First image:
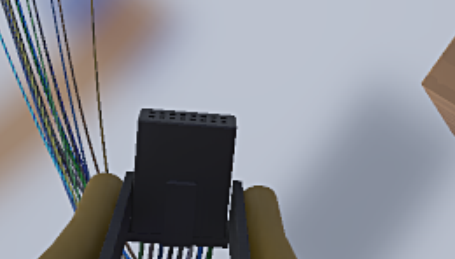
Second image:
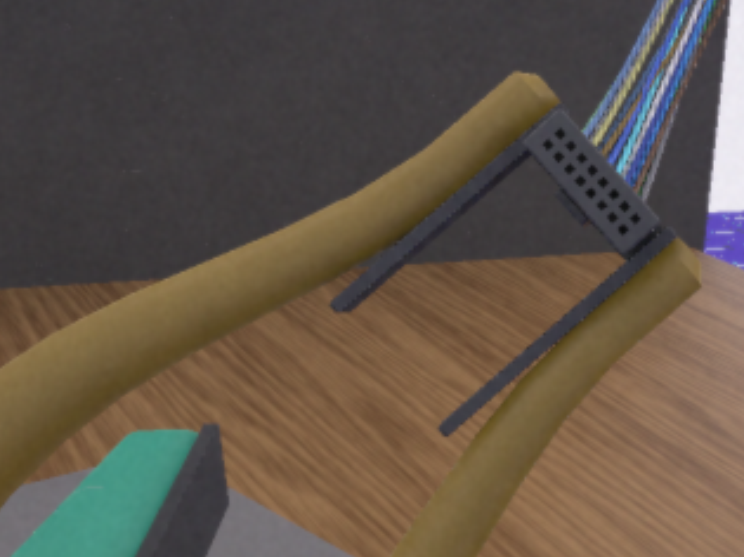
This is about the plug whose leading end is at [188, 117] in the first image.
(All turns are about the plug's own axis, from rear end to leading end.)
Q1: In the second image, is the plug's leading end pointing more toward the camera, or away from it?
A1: toward
